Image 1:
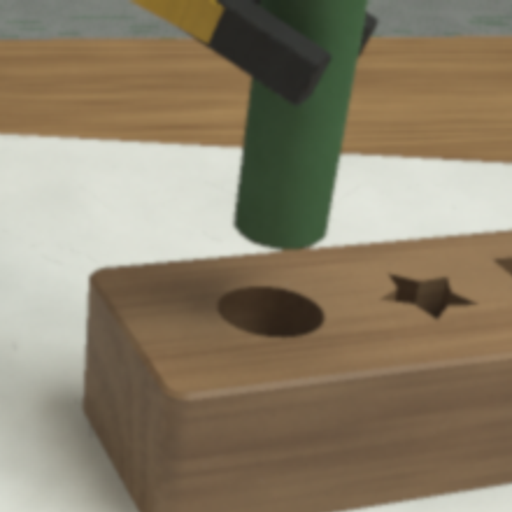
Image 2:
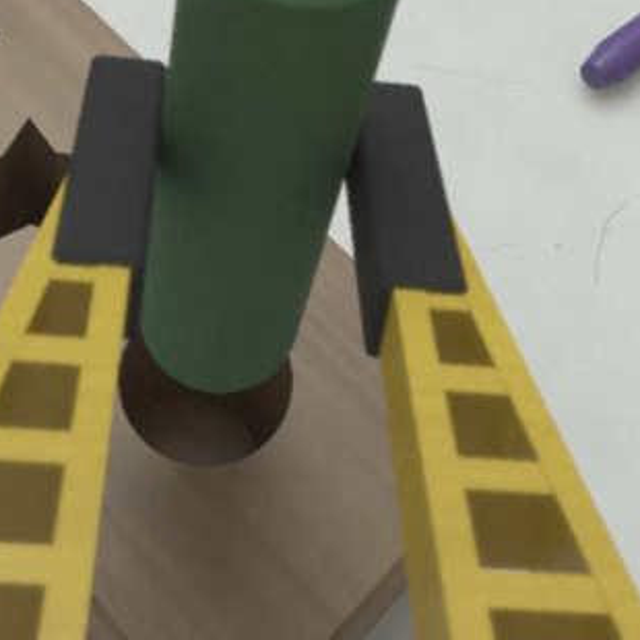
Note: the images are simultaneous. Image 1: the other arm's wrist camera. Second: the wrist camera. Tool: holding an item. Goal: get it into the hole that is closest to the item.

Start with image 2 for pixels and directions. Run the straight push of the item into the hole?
Yes. It's lined up and straight, so push it straight in.
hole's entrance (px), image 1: (270,311)
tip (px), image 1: (279,232)
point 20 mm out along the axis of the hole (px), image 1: (284,225)
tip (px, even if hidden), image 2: (219,319)
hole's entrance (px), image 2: (206,376)
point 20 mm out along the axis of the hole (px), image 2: (220,306)
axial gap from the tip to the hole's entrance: 18.2 mm
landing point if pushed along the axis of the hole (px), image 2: (206,382)
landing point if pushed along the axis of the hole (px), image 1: (267,310)
